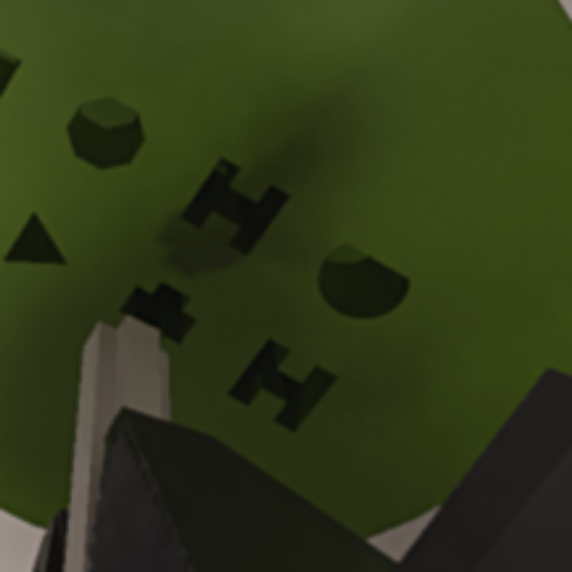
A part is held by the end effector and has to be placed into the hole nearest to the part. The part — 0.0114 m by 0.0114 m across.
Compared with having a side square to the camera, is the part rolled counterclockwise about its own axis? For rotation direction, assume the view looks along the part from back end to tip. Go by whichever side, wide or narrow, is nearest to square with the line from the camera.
no

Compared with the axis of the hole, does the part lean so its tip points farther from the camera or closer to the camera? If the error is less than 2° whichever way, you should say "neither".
closer

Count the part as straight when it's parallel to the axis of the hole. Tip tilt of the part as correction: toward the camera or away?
As correction, the tip should be tilted 4° away from the camera.

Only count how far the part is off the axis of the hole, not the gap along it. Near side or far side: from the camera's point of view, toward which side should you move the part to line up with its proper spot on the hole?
Far side

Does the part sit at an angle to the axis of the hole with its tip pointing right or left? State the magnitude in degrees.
1° left

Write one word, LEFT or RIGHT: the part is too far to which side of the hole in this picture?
LEFT

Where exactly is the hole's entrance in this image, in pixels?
(158, 315)

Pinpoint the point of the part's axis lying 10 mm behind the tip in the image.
(124, 397)

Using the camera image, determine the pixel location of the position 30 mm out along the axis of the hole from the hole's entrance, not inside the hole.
(158, 436)

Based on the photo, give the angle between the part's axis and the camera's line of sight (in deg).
39

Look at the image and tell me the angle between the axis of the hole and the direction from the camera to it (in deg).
33

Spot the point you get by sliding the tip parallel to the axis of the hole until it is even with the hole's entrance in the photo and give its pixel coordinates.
(128, 286)
